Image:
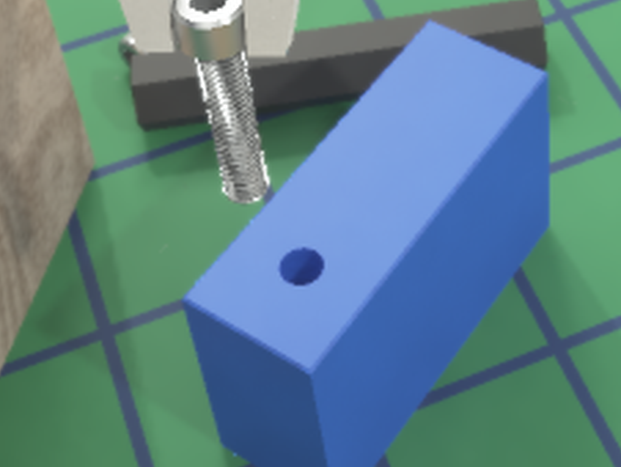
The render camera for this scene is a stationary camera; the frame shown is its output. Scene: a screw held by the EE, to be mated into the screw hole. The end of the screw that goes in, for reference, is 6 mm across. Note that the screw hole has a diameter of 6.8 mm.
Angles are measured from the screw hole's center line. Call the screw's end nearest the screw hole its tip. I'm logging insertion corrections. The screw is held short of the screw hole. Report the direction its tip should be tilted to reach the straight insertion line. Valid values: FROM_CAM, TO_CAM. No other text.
FROM_CAM
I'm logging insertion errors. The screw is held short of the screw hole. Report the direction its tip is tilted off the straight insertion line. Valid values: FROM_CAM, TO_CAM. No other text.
TO_CAM
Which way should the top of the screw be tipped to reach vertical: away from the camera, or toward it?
toward
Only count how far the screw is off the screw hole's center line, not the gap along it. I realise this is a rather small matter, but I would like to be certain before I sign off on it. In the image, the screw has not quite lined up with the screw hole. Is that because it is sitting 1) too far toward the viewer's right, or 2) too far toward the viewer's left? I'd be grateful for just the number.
2
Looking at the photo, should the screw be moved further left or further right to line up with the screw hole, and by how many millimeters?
Further right, 5.5 mm
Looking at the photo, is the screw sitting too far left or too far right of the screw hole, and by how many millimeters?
Too far left, 5.5 mm
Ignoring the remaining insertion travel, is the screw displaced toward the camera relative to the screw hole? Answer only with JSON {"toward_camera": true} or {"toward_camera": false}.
{"toward_camera": true}
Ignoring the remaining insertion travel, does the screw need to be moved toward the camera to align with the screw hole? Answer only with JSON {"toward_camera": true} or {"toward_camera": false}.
{"toward_camera": false}
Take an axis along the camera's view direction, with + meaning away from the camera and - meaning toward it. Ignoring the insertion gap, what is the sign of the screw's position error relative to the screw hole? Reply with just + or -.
-
